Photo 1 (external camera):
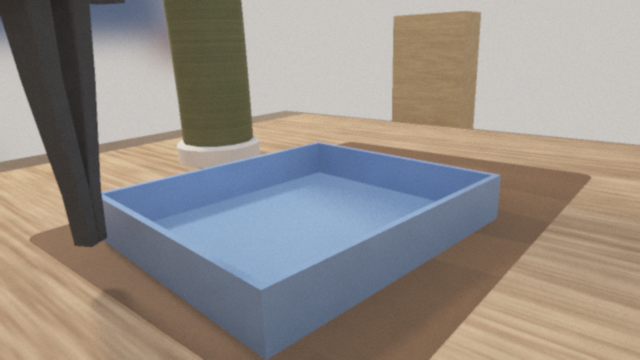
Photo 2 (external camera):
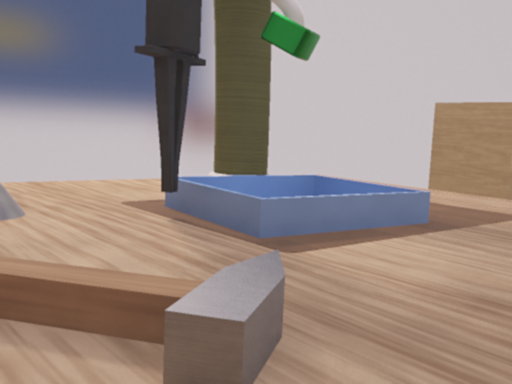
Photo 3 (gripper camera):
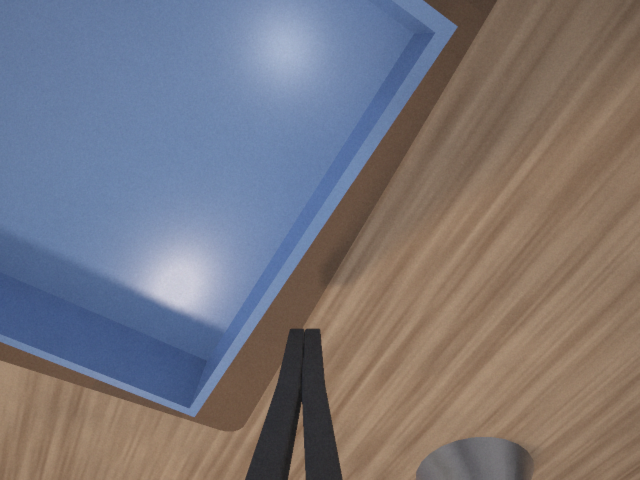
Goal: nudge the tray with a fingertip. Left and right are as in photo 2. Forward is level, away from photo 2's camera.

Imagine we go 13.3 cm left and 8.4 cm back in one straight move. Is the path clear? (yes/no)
yes
